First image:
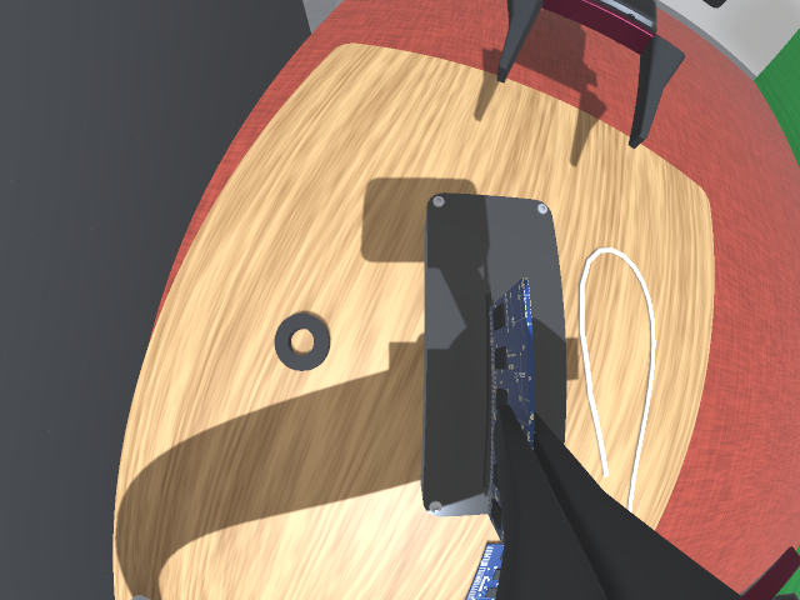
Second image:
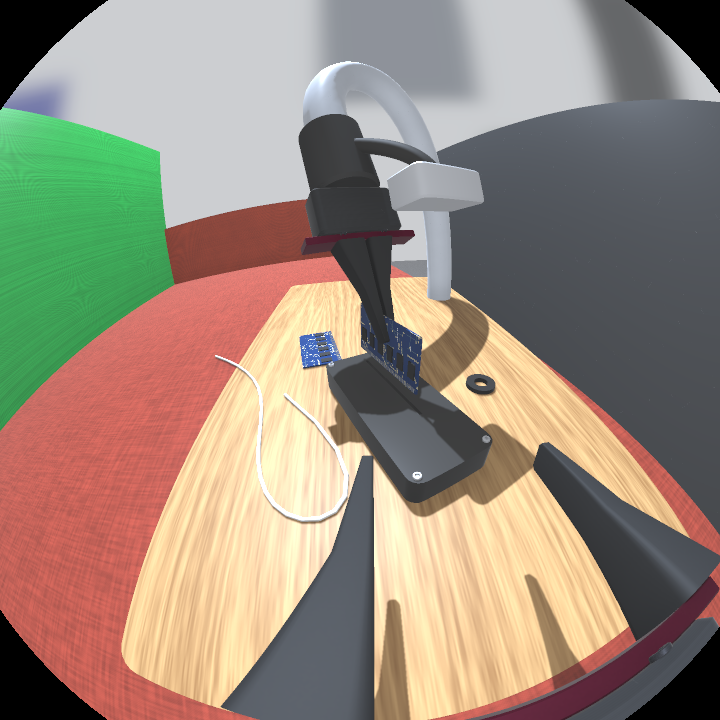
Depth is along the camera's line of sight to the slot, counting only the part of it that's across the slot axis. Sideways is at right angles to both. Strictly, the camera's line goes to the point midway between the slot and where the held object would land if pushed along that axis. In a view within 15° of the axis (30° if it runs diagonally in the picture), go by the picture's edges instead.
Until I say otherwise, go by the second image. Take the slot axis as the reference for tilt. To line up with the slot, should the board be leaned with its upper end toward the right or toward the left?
Its upper end should be leaned toward the left.

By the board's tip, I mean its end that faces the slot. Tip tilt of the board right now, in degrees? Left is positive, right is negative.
+2°

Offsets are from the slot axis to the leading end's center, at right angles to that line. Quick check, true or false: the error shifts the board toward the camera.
False

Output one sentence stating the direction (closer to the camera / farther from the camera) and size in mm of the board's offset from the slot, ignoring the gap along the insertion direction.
The board is 8.3 mm farther from the camera.

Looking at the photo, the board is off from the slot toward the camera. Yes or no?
No

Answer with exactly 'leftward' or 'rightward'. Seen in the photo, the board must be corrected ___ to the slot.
rightward

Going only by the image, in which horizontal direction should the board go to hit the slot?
Rightward

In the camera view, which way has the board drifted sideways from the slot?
To the left
